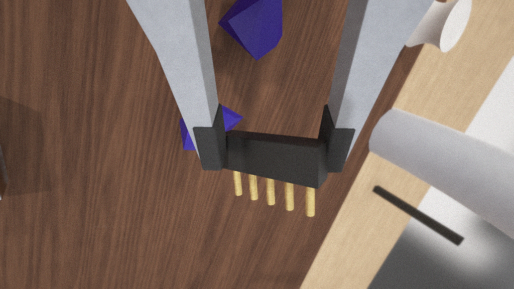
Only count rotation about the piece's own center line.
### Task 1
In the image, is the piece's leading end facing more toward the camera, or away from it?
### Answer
away

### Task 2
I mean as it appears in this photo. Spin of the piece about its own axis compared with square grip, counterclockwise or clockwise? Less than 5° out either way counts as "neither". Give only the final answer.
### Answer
clockwise
